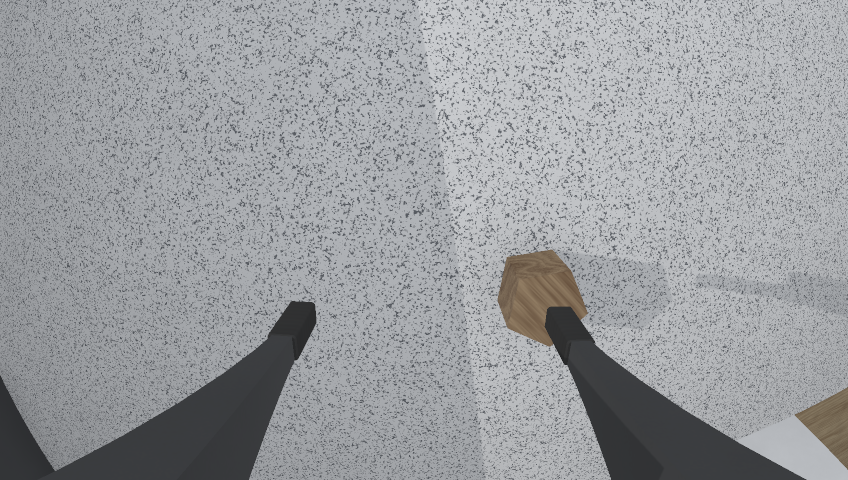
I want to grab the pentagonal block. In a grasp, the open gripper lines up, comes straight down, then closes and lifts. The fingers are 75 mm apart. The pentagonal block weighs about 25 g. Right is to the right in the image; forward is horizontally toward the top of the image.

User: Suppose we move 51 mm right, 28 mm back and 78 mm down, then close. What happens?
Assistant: It's held firmly, and lifts cleanly.

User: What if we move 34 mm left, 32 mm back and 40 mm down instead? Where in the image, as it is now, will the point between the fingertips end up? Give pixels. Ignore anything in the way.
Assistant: (353, 340)

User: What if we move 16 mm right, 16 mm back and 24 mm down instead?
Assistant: (471, 326)

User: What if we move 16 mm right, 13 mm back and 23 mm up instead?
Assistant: (485, 392)

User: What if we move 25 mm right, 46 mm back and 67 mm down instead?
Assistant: (478, 339)
